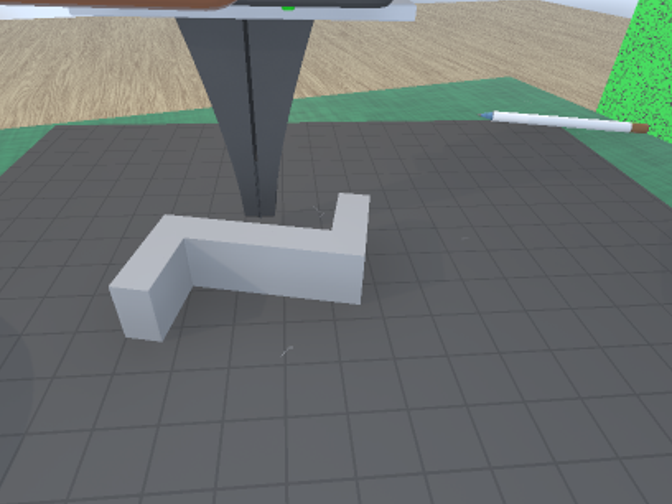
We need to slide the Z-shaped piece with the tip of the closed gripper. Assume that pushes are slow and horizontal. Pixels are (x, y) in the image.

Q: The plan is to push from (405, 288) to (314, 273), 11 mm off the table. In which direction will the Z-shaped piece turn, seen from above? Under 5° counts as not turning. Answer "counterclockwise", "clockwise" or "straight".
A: straight
